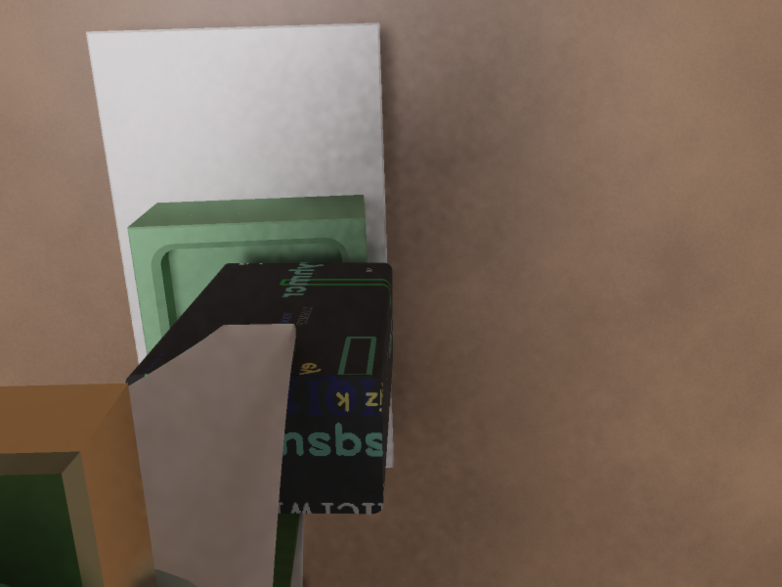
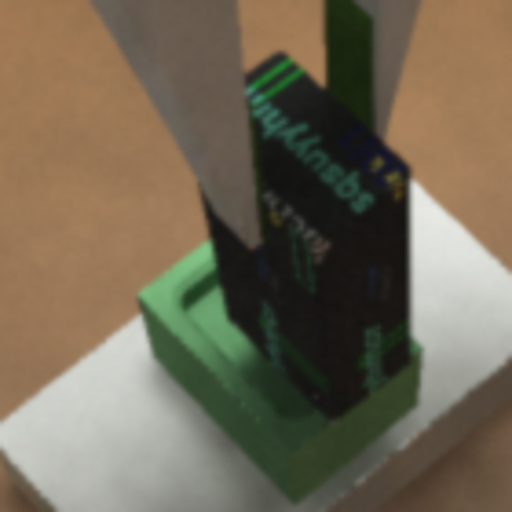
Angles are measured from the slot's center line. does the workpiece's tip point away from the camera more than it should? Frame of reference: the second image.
no
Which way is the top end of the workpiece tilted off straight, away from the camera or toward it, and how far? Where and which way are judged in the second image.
Away from the camera, 4 degrees
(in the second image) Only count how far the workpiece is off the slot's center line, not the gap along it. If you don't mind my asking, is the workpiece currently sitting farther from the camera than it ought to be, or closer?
closer
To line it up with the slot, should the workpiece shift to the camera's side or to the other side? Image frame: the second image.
the other side
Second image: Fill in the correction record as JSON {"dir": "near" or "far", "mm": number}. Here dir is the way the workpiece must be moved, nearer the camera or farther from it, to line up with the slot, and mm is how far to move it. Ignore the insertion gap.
{"dir": "far", "mm": 10.2}
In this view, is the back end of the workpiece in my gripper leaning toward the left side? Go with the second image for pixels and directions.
Yes
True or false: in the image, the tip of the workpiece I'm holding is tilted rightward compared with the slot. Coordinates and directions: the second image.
True
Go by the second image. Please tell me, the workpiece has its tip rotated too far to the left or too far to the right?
Too far to the right.
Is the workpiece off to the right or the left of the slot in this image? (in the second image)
The right
